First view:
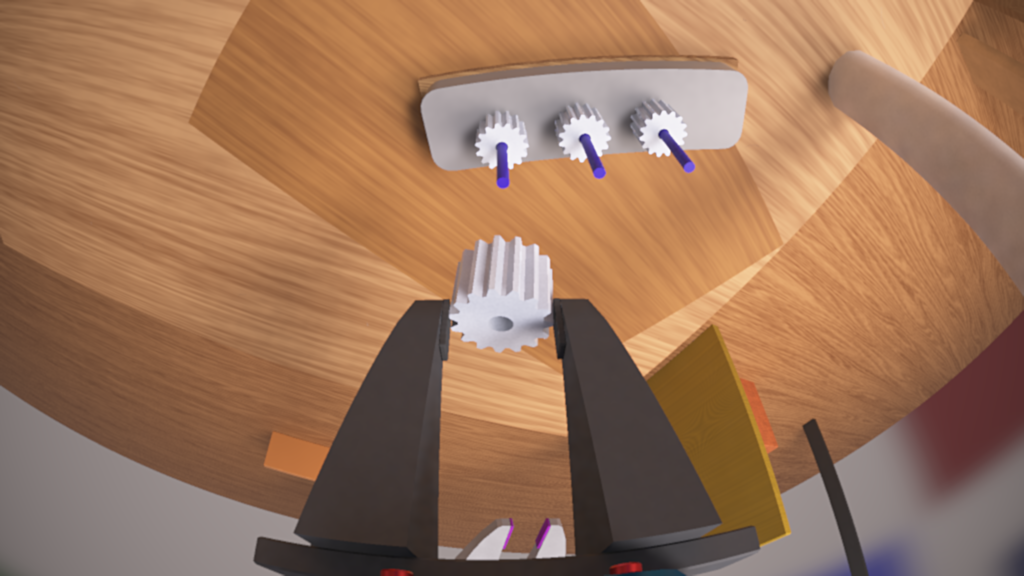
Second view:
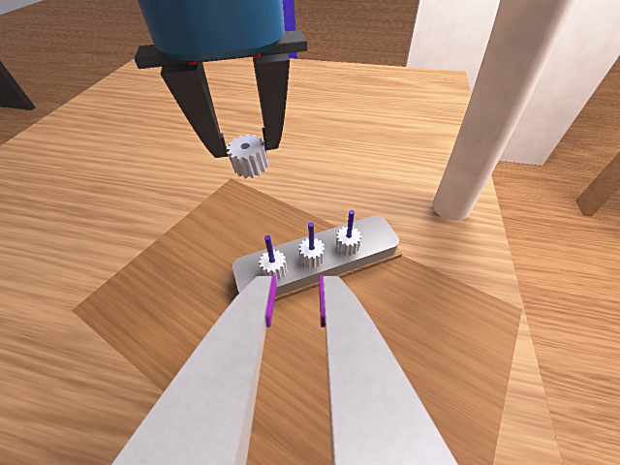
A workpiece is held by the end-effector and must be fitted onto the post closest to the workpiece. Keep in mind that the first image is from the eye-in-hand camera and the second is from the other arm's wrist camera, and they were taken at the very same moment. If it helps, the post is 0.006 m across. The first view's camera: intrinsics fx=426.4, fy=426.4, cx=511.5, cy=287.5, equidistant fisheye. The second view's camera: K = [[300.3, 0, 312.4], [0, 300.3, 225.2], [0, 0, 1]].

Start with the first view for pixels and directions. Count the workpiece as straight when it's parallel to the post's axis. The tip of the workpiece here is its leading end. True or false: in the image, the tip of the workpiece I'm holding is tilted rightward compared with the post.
True
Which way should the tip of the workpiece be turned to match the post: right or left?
Left
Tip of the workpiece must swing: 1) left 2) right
1
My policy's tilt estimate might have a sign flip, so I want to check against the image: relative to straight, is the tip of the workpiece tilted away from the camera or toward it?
The tip is tilted toward the camera.
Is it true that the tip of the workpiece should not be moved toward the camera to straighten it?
Yes
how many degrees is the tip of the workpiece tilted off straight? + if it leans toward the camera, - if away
+4.5°
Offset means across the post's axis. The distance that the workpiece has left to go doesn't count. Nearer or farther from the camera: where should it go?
farther
